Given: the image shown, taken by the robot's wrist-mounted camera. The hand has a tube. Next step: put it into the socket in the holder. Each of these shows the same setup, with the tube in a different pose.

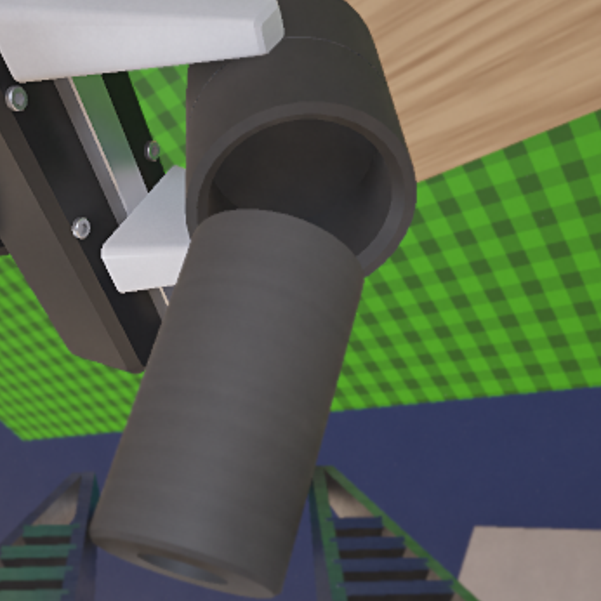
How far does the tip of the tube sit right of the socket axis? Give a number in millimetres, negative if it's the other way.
-5.2
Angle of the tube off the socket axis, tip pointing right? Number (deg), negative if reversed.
21
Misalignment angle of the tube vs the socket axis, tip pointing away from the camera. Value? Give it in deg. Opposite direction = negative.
-17
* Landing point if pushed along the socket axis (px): (269, 203)

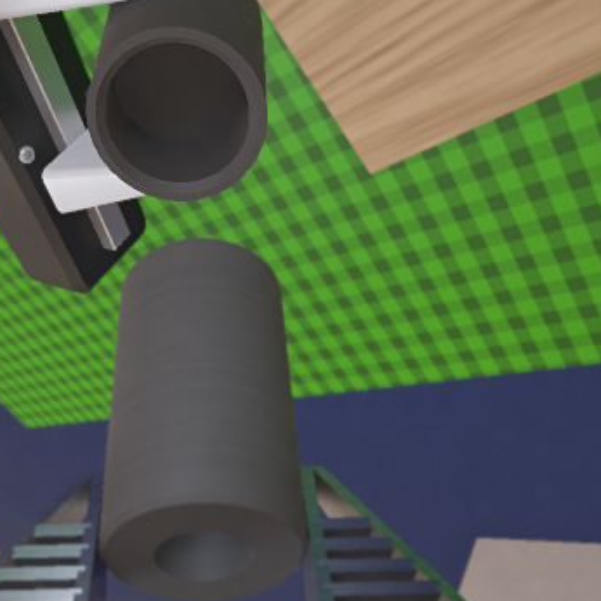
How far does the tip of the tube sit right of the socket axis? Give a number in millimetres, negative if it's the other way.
7.5
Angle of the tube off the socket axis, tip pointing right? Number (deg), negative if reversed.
-2
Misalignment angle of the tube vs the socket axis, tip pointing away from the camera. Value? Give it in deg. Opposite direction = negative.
-1
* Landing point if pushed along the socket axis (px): (208, 130)

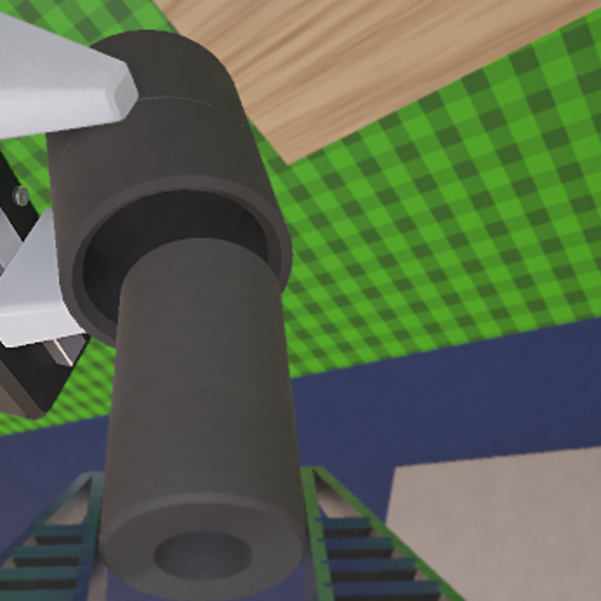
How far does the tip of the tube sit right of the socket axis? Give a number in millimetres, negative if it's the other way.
2.8
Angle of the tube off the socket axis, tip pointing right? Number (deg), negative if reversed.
9
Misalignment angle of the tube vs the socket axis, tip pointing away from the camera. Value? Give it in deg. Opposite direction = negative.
4
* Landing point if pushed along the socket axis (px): (198, 294)
